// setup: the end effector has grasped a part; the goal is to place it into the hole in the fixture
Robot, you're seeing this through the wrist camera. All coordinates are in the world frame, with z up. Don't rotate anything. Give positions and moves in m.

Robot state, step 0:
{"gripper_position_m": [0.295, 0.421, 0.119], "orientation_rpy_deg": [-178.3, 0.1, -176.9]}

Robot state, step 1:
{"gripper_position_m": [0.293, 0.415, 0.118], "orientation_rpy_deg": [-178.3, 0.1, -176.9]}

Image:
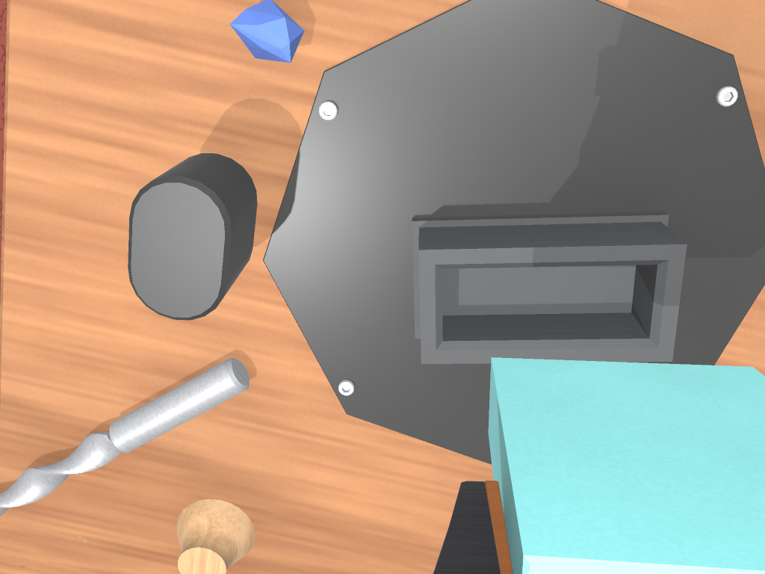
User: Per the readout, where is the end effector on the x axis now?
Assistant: 0.293 m
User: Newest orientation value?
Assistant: [-178.3, 0.1, -176.9]
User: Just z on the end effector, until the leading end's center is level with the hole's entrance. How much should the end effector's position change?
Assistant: [0.000, 0.000, -0.047]
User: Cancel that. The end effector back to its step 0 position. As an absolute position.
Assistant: [0.295, 0.421, 0.119]
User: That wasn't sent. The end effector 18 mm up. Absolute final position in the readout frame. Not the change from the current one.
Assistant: [0.293, 0.415, 0.136]
